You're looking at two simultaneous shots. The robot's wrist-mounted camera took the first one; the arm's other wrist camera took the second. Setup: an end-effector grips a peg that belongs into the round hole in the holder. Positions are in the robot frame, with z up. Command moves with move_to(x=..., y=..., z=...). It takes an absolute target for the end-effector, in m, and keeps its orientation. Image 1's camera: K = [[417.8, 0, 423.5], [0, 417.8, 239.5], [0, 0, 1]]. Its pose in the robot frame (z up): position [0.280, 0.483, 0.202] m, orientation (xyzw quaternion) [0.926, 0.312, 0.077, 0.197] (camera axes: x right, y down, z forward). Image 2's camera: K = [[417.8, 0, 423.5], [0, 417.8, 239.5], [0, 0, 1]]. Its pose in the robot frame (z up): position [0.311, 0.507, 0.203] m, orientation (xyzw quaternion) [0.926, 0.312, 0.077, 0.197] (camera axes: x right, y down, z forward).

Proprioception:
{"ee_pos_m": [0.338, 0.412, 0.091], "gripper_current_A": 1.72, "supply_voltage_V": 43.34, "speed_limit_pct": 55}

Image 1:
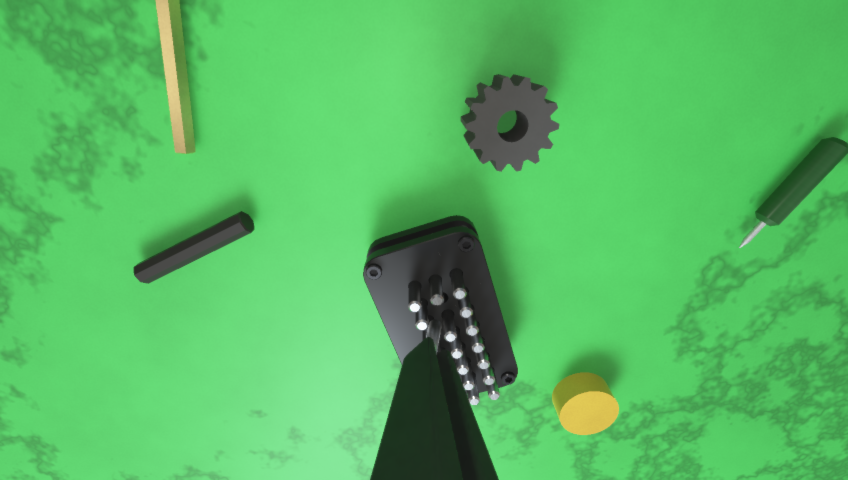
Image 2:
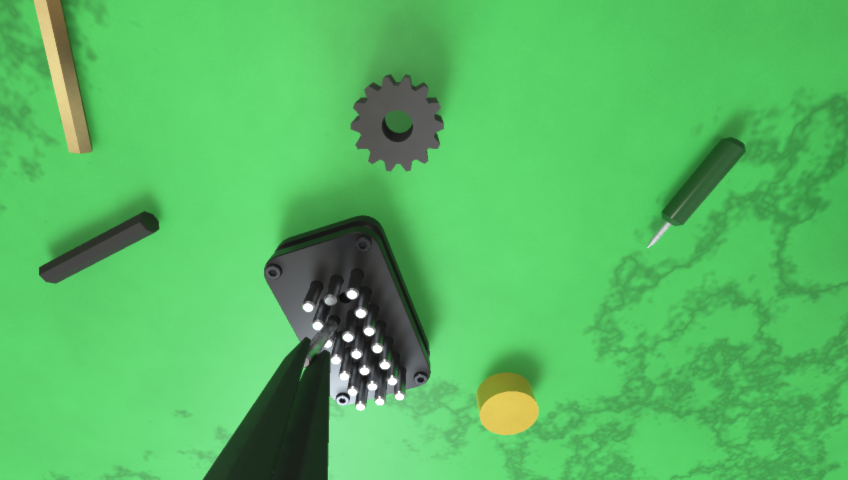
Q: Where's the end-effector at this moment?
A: [0.338, 0.412, 0.091]
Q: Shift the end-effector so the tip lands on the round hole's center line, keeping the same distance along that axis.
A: move_to(x=0.339, y=0.416, z=0.091)
